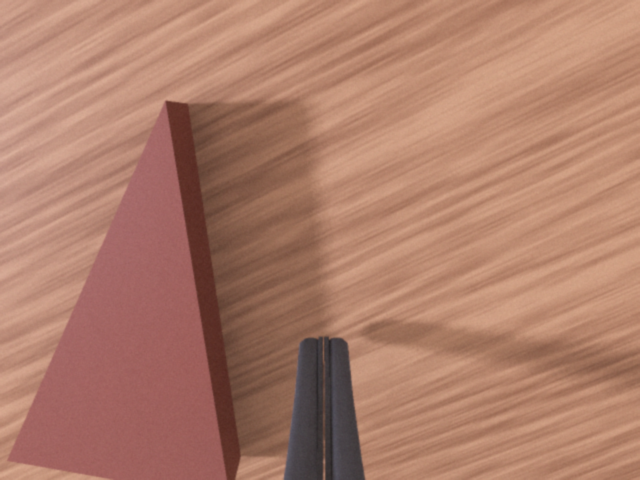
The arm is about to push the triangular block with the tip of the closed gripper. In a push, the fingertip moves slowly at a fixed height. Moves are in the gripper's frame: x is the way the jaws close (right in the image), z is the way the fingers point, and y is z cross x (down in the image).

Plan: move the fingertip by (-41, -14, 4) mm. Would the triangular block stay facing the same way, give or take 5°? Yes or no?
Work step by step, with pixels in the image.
The push goes from (323, 344) to (111, 275).
In the image, it goes mostly left.
The center of mass is at (145, 356).
The push's line passes above the center of mass.
Pushing left, above the center of mass, turns it counterclockwise.
Answer: No
